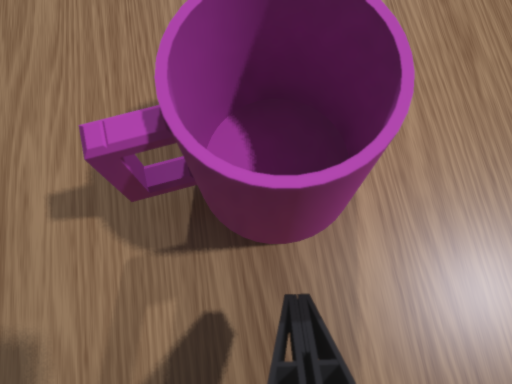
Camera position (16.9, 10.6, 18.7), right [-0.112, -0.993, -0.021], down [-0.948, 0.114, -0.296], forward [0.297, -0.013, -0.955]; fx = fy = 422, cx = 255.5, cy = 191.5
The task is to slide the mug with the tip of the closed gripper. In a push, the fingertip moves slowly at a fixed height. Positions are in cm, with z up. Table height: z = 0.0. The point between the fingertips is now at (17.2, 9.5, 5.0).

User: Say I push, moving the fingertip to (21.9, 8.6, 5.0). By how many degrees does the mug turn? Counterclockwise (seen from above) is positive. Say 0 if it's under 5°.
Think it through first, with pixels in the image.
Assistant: The push goes from (296, 310) to (305, 167).
In the image, it goes mostly up.
The center of mass is at (263, 138). Projected to the push's height, it's at (263, 121).
The push's line passes right of the center of mass.
Pushing up, right of the center of mass, turns it counterclockwise.
Answer: 12

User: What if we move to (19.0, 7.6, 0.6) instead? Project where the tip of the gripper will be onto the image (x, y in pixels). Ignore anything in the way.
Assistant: (329, 264)

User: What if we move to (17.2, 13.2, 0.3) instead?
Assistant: (202, 323)
